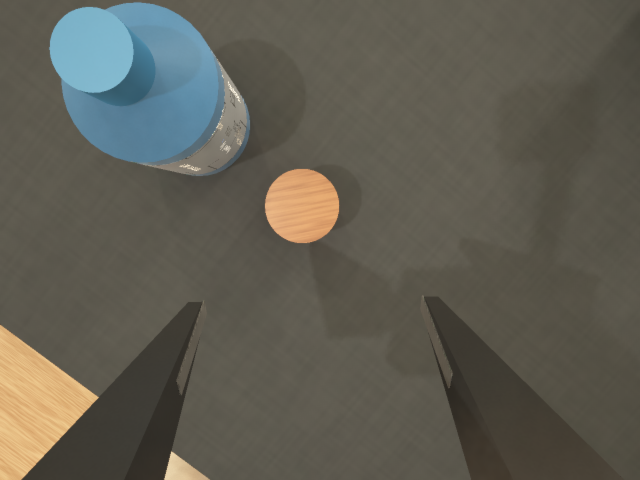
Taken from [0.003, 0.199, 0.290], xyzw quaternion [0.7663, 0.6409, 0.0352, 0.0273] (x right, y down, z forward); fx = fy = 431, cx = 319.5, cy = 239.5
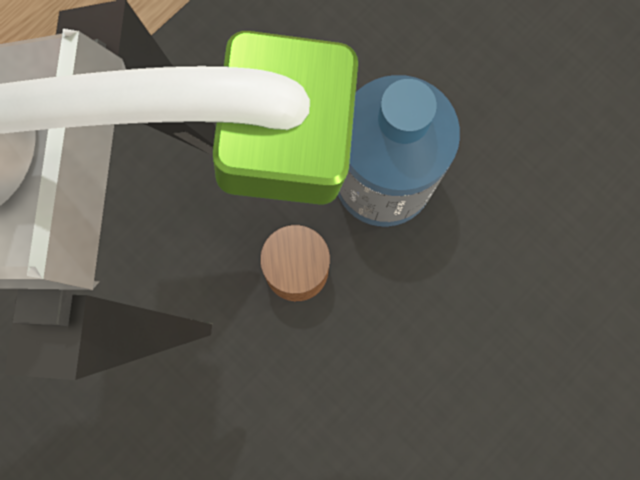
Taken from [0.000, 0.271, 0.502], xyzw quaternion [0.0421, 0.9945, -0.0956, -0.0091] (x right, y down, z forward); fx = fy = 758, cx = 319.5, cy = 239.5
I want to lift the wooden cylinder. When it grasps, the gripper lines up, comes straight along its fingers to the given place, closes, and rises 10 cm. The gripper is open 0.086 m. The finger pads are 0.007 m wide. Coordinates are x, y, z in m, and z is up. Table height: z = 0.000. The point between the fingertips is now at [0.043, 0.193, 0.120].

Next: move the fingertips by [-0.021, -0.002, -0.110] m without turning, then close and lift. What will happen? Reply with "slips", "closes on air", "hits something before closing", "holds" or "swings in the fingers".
slips
